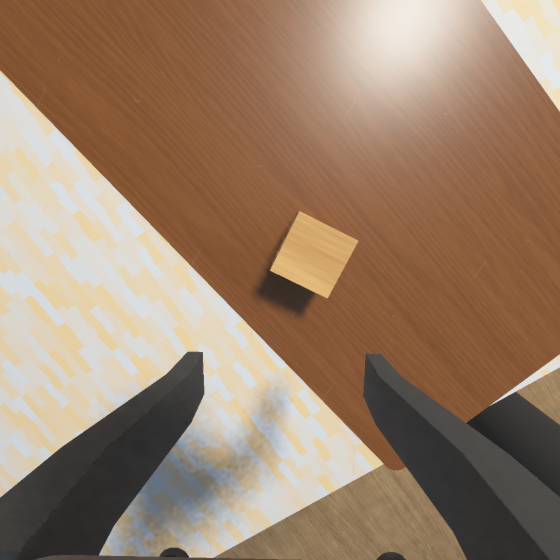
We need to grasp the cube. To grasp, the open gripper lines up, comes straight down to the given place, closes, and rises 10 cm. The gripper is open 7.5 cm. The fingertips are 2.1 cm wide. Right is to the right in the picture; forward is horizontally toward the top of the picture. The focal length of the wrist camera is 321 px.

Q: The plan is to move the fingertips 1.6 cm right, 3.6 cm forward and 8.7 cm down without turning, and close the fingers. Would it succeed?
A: Yes.

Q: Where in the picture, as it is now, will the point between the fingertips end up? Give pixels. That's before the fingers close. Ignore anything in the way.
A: (306, 269)
